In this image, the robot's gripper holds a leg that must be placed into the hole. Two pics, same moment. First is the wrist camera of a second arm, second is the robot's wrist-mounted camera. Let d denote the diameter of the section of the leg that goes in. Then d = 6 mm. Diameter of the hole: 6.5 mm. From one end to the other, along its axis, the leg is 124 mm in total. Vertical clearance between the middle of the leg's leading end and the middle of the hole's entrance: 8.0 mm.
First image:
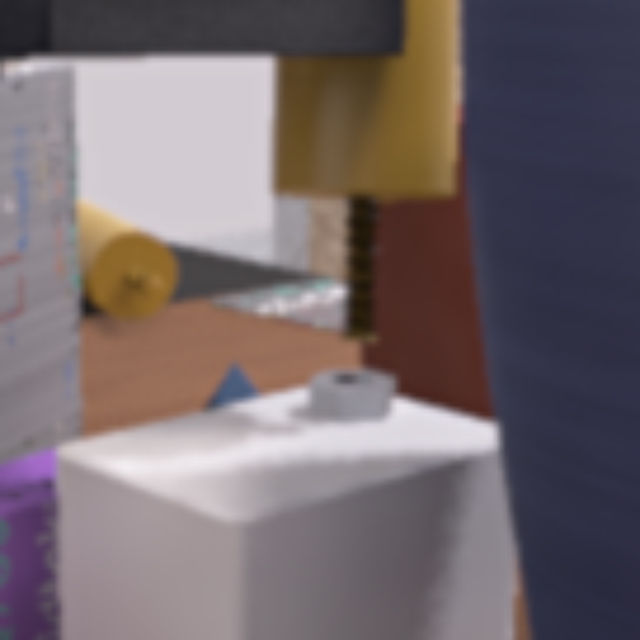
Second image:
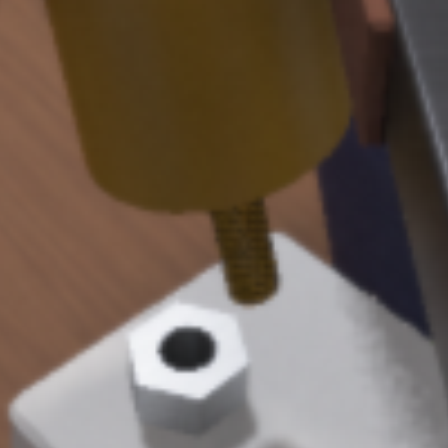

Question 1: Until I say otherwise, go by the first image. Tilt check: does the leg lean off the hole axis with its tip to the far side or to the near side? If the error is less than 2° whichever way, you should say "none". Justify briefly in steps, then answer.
If it were straight, the leg would be seen about 77° from end-on
It's seen about 88° from end-on
Its tail end leans 88 - 77 = 11° to the far side, so its tip points to the near side
Final answer: near side
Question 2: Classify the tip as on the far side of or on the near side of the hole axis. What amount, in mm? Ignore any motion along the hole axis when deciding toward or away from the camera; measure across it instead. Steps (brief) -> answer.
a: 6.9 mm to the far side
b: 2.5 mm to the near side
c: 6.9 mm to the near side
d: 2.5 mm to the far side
The first image: tip at (358, 340), hole at (352, 379)
The second image: tip at (254, 287), hole at (187, 348)
Let g be the gap along the axis, d the offset away from the first image's camera, and s the offset to the right in the first image
s ≈ 0.8 mm
In the first image it looks 6.0 mm out along the axis: 0.97 g + 0.25 d = 6.0
In the second image it looks 7.0 mm across the axis (right is positive): -1.0 d + 0.08 s = 7.0
Solving: g = 8.0 mm, d = -6.9 mm
Final answer: c
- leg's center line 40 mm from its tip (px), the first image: (364, 72)
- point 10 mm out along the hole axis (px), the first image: (353, 317)
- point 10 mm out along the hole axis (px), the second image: (189, 275)
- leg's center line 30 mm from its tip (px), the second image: (202, 51)
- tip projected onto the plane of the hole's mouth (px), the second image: (252, 345)
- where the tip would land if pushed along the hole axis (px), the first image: (357, 391)
